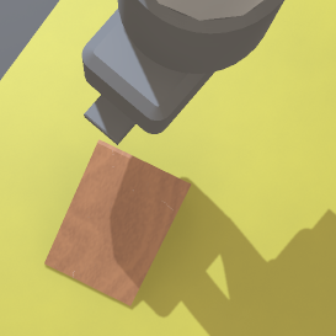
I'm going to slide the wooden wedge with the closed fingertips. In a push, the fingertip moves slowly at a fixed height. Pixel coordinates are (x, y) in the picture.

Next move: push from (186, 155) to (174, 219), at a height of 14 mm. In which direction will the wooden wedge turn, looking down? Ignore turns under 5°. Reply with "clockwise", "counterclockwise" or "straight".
clockwise
